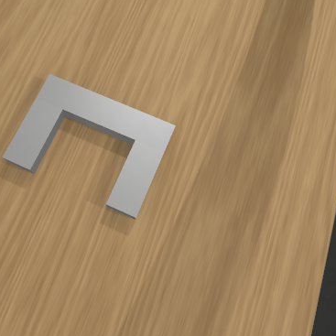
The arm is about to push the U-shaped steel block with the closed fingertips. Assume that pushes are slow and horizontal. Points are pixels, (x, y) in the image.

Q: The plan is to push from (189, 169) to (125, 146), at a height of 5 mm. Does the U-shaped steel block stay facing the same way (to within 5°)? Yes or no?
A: Yes
